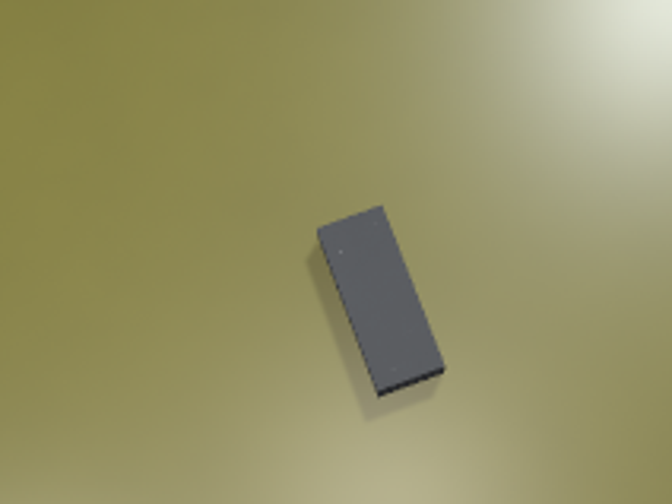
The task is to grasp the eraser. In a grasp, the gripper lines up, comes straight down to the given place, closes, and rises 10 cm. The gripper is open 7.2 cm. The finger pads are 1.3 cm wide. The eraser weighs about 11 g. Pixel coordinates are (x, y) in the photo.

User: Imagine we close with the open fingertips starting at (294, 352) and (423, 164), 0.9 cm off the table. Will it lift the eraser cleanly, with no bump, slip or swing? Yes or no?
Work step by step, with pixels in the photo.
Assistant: Way in: clear.
The fingers overlap it by 0.3 cm from their tips.
Width at the pads: 3.2 cm
Once gripped, the pads press on it about 5° from head-on.
Weight: about 11 g
Center of mass: (380, 300), 1.5 cm horizontally from the middle of where it's gripped
The pads can hold that.
Answer: Yes
